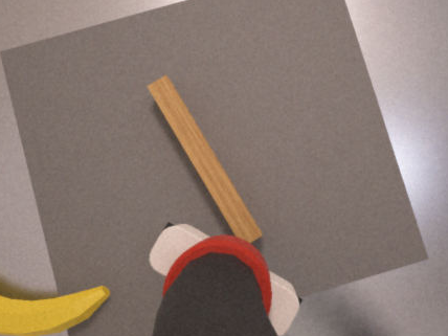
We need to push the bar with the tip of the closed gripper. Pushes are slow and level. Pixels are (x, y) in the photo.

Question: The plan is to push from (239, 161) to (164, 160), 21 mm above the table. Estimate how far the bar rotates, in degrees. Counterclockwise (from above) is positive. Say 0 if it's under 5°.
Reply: -17
